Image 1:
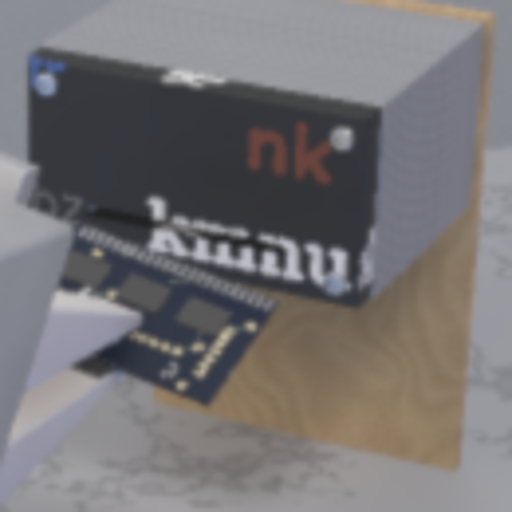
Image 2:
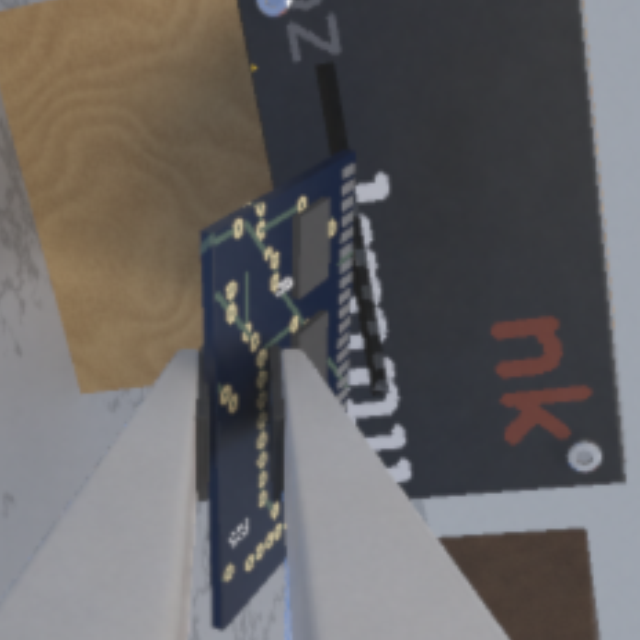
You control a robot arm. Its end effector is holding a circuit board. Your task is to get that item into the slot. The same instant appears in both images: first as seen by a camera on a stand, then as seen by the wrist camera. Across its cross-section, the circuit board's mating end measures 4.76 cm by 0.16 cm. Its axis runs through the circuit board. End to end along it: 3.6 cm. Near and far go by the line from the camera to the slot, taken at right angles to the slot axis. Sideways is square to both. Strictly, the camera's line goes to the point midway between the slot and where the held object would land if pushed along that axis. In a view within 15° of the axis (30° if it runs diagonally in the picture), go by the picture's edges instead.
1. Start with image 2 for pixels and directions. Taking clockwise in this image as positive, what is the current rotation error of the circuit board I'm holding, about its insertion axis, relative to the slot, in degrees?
+12°

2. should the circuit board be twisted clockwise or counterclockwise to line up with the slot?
counterclockwise
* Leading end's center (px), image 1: [178, 264]
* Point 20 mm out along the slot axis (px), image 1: [143, 260]
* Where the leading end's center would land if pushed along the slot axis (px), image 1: [215, 234]
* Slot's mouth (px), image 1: [183, 229]
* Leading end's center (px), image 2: [344, 330]

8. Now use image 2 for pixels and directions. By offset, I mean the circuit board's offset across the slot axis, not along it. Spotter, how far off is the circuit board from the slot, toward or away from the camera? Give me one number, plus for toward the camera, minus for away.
-5.9 mm

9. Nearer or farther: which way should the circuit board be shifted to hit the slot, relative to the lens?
Nearer
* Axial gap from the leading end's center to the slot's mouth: 19.0 mm
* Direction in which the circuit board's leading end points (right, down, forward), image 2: [0.46, -0.40, 0.79]
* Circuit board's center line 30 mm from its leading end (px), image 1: [118, 345]
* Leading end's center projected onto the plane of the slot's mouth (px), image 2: [365, 289]
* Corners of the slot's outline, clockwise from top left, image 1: [85, 204], [284, 244], [283, 255], [85, 215]
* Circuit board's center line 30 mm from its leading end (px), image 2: [239, 424]
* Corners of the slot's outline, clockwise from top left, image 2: [314, 65], [334, 61], [390, 393], [372, 395]
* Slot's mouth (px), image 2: [354, 237]

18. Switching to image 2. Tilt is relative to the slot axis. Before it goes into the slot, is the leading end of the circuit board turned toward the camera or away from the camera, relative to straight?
toward
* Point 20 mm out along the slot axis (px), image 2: [330, 276]

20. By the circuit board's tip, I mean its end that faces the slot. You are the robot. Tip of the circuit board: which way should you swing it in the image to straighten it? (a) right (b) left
b

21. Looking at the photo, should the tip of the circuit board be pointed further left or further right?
It should be pointed further left.

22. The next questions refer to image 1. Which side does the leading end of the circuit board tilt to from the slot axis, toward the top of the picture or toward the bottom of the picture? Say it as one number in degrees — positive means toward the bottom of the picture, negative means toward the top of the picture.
-10

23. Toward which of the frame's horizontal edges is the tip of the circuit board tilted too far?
Toward the top edge
